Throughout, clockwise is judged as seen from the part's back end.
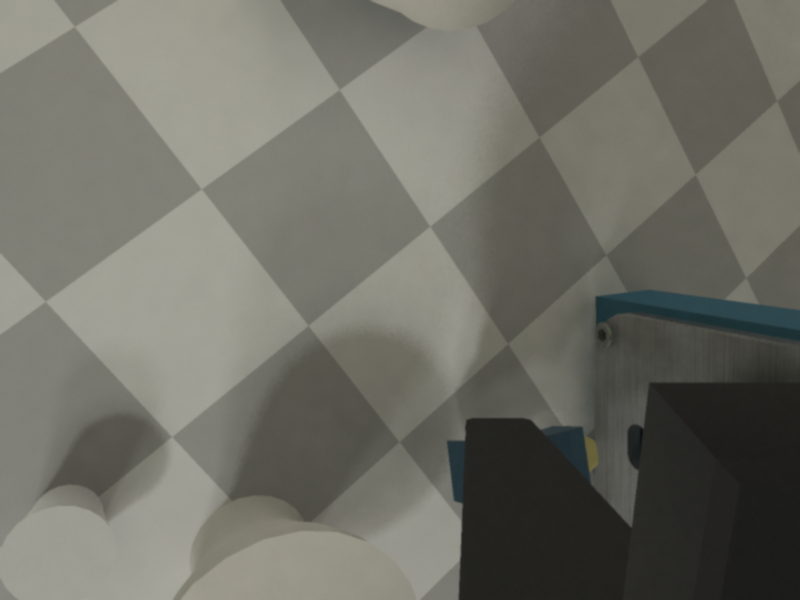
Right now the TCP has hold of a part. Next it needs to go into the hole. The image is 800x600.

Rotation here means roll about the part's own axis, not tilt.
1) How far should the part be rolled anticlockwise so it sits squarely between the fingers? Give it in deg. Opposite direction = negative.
-26
